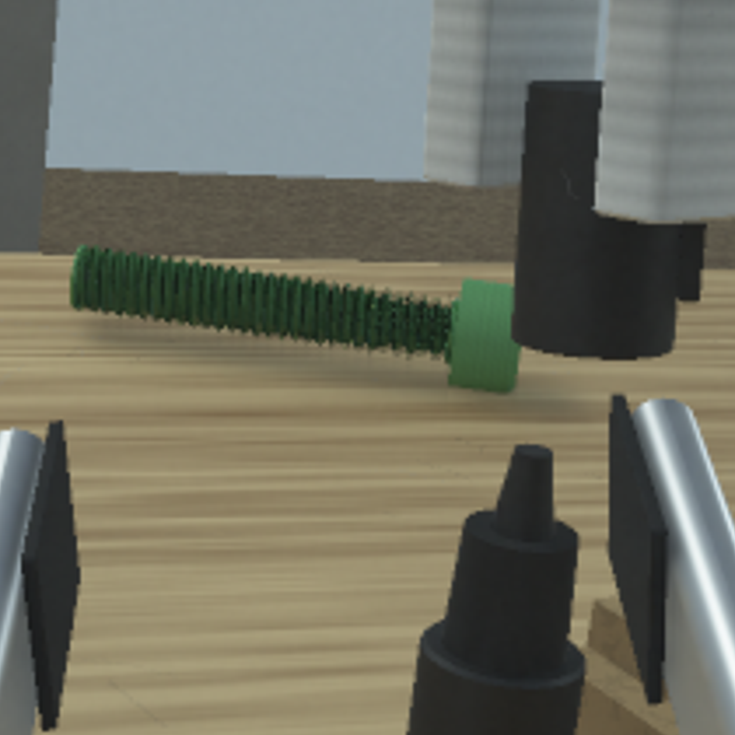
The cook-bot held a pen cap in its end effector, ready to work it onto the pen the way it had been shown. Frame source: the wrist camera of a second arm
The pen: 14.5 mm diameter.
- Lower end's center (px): [591, 343]
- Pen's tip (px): [534, 450]
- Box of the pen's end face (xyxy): [514, 443, 553, 457]
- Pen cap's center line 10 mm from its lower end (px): [598, 254]
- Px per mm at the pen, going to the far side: 2.8
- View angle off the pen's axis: 72°
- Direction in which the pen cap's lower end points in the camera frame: [-0.04, 0.98, 0.21]
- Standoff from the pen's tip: 0.012 m
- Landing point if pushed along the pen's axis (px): [575, 444]
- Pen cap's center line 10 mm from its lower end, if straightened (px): [605, 256]
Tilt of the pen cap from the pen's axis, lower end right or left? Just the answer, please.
Right
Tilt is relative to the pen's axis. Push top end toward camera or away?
toward
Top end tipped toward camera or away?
away
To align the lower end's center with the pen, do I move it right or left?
Left
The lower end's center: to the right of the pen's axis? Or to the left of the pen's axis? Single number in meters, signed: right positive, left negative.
0.004
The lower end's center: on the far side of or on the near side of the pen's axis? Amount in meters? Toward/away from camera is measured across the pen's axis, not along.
Far side, 0.004 m
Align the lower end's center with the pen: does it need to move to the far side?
No
